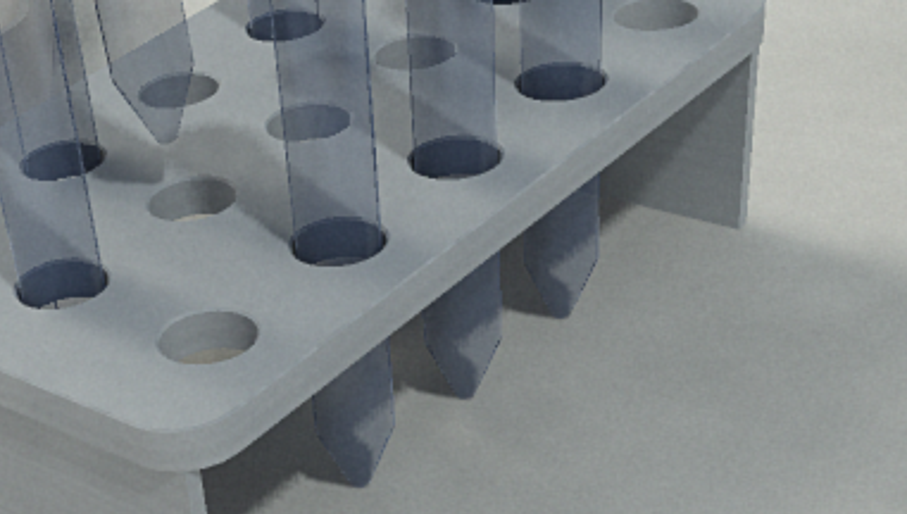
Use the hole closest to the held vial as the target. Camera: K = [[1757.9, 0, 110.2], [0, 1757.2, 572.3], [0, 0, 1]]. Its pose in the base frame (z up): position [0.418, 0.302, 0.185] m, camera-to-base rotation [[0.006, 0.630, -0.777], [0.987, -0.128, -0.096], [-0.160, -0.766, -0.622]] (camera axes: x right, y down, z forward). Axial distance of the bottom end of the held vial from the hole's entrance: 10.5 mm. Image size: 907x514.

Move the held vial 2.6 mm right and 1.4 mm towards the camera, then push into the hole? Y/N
No. Swing the held vial's top 3° right, pivoting on its tip. Then make that move, and push it straight in.
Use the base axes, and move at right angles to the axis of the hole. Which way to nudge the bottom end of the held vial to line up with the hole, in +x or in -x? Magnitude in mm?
1.3 mm +x
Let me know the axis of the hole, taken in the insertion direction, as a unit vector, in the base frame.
[0.00, 0.00, -1.00]
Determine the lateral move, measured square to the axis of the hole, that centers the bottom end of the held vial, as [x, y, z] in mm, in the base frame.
[1.3, 2.7, 0.0]
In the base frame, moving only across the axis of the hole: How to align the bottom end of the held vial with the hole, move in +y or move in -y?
+y
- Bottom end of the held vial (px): (167, 138)
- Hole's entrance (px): (191, 197)
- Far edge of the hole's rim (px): (188, 177)
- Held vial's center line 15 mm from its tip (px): (149, 53)
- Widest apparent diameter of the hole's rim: 88 px
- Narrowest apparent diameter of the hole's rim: 41 px
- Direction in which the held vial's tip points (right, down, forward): [0.21, 0.75, 0.63]
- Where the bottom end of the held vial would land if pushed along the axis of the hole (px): (175, 196)
